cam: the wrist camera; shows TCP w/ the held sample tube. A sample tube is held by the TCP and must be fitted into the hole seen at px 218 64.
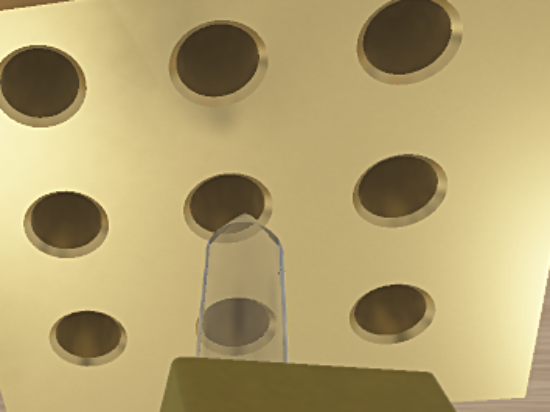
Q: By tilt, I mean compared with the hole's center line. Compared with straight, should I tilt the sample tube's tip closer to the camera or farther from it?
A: Closer to the camera.
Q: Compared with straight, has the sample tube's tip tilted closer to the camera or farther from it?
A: Farther from the camera.
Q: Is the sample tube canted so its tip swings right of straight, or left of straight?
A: Right
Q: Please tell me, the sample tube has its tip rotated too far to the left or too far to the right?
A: Too far to the right.
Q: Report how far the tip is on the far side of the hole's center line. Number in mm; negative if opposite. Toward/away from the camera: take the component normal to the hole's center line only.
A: 16.0
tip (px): (245, 221)
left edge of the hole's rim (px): (177, 74)
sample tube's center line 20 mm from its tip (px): (242, 317)
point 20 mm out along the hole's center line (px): (240, 155)
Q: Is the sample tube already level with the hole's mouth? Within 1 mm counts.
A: no
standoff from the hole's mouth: 10.9 mm
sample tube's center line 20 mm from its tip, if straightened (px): (272, 340)
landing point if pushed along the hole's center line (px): (233, 170)
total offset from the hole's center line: 16.1 mm
